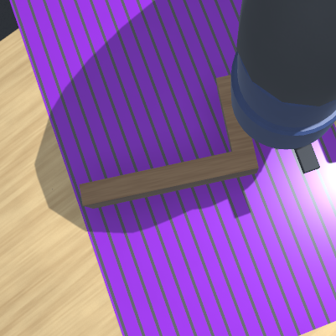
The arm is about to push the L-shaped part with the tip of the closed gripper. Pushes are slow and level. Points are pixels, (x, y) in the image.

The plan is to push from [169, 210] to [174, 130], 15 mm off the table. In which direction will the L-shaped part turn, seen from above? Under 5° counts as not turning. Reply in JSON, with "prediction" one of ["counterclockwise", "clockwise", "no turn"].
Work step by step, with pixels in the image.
In the image, it goes mostly up.
The center of mass is at [190, 159].
The push's line passes left of the center of mass.
Pushing up, left of the center of mass, turns it clockwise.
Answer: {"prediction": "clockwise"}
